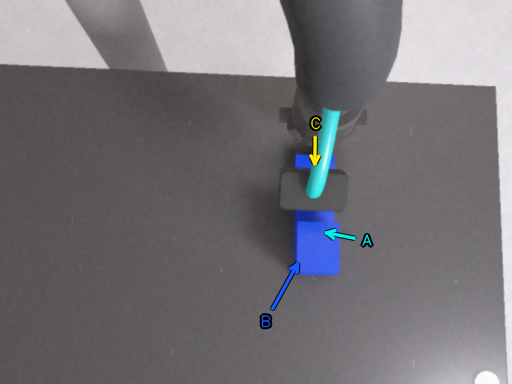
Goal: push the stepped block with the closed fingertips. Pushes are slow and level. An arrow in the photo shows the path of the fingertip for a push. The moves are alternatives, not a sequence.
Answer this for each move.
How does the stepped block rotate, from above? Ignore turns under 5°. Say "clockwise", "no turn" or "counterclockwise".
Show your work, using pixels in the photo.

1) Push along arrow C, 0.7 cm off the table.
Center of mass: (315, 232)
Path: (315, 137) to (314, 163)
The line of the push goes through the center of mass.
That leaves almost no lever to turn it.
Answer: no turn

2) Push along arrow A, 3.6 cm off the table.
Center of mass: (315, 232)
Path: (354, 238) to (326, 232)
The line of the push goes through the center of mass.
That leaves almost no lever to turn it.
Answer: no turn
